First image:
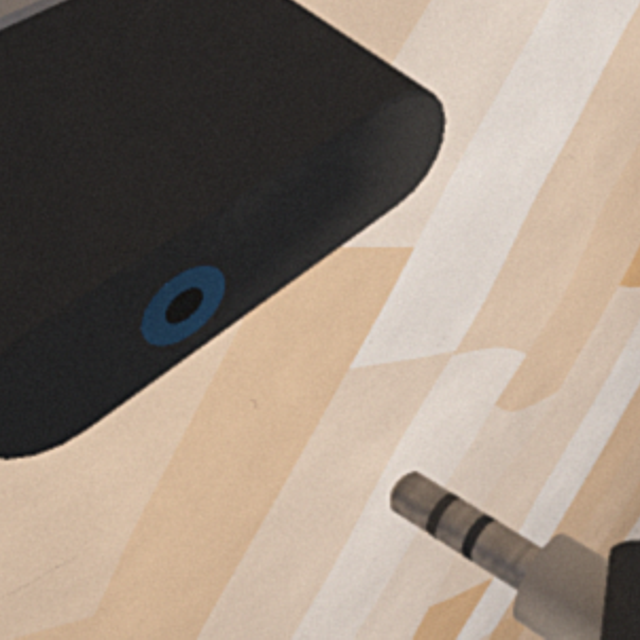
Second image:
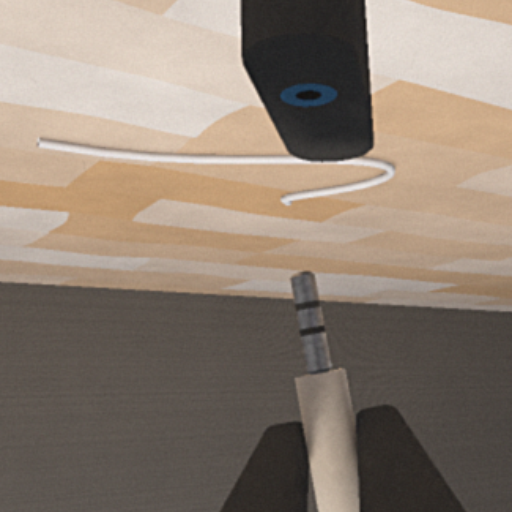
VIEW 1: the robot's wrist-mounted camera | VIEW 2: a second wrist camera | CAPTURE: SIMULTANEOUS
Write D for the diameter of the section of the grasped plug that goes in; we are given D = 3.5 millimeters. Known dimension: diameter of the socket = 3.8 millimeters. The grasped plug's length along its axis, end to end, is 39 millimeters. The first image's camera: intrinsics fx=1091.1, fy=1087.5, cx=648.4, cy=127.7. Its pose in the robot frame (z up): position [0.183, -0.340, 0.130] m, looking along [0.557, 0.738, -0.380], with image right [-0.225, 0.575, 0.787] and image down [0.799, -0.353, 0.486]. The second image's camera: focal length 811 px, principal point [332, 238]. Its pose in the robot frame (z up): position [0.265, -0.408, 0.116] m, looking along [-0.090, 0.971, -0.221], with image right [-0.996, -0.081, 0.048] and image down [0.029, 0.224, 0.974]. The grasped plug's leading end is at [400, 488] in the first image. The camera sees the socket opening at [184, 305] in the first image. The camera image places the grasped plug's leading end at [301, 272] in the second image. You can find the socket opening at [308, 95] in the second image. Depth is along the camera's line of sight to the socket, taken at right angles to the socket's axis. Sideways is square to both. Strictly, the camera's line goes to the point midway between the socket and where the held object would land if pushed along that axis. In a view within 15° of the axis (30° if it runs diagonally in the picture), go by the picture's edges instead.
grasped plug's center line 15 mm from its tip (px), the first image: [552, 583]
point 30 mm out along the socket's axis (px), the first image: [428, 519]
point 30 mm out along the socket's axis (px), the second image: [317, 301]
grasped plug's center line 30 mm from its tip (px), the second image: [341, 492]
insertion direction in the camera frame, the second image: [-0.05, -0.97, 0.22]
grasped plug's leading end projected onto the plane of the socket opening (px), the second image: [294, 99]
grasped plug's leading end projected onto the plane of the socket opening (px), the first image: [199, 313]

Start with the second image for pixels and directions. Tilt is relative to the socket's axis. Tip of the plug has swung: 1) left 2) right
1

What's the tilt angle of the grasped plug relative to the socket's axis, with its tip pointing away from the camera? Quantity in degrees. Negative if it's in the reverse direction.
-4.5

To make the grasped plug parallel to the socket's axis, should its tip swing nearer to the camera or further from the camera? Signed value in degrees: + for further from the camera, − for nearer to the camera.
4.5

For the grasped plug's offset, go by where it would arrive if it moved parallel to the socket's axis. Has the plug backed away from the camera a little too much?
Yes
